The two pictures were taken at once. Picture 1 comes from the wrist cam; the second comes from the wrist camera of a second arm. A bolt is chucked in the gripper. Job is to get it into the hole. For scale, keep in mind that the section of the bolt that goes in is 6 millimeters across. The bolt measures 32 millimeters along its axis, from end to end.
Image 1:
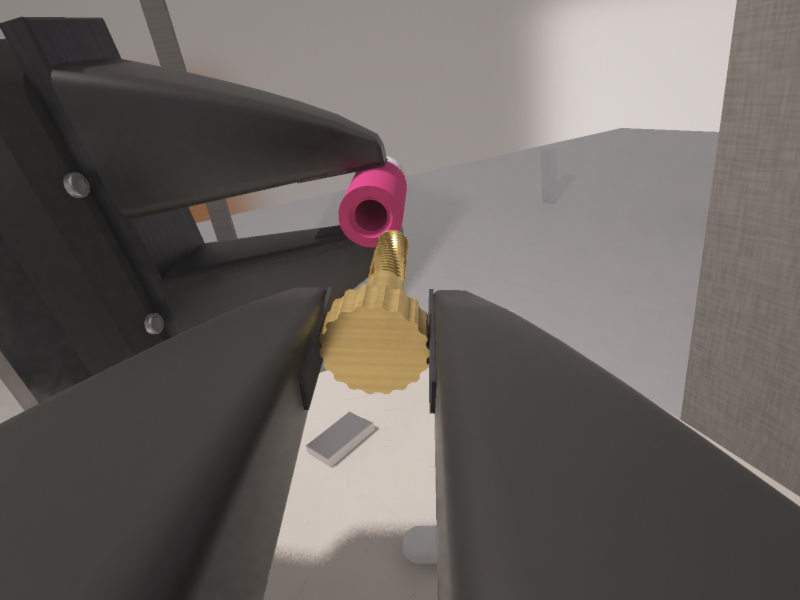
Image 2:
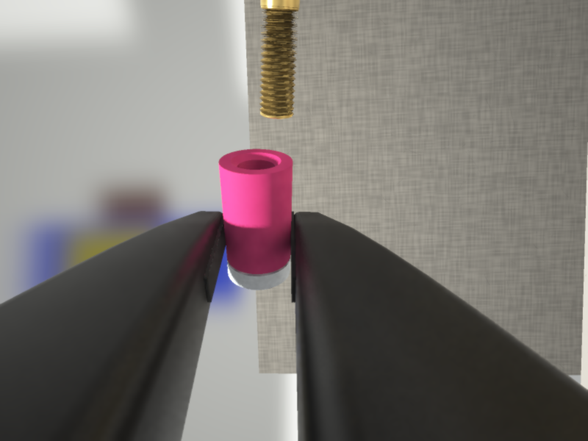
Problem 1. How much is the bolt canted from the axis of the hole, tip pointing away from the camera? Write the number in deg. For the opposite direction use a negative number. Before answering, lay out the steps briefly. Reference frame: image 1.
Tip at (392, 243)
30 mm back along its center line: (375, 343)
If it were straight, that would be at (377, 337)
The difference has a component of 6.5 px farther from the camera
At about 6.24 px/mm, that's 6.5 / 6.24 = 1.0 mm
Its back end leans asin(1.0 / 30) = 2° that way, so its tip points closer to the camera
Answer: -2
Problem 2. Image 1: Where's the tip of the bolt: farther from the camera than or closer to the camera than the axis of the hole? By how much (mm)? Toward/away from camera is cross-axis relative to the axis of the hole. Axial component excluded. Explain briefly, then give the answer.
Image 1: tip at (392, 243), hole at (370, 217)
Image 2: tip at (276, 114), hole at (256, 160)
Let g be the gap along the axis, d the offset away from image 1's camera, and s the offset to the right in image 1
s ≈ 5.3 mm
In image 1 it looks 3.3 mm out along the axis: 0.37 g + 0.93 d - 0.07 s = 3.3
In image 2 it looks 7.8 mm out along the axis: 0.94 g - 0.18 d + 0.29 s = 7.8
Solving: g = 6.9 mm, d = 1.2 mm
Answer: Farther, 1.2 mm
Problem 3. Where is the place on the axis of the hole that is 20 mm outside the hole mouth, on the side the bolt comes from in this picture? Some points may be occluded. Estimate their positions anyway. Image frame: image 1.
(356, 262)
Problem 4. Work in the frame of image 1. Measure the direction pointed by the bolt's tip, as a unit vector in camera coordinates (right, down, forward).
[0.06, -0.54, 0.84]
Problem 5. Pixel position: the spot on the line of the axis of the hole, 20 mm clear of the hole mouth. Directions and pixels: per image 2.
(251, 27)
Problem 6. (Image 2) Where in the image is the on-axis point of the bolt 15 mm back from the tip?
(279, 14)
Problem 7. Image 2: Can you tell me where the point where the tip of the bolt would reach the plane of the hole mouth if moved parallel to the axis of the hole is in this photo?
(276, 153)
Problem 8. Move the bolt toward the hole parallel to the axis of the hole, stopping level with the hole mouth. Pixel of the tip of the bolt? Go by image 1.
(395, 229)
